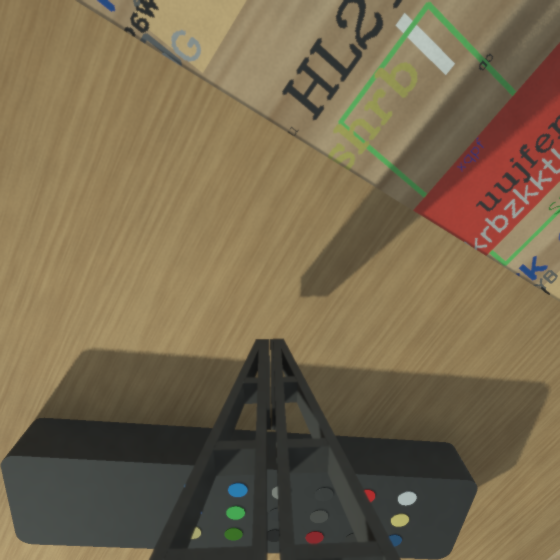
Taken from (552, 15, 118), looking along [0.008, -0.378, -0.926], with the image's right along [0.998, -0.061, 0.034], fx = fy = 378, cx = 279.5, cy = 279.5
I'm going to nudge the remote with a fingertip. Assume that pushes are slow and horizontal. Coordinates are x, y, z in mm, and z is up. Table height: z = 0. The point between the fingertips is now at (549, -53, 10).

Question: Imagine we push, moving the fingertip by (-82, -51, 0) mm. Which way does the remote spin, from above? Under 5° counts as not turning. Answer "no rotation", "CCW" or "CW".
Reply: CCW

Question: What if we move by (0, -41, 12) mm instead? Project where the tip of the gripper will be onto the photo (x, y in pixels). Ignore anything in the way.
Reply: (278, 466)
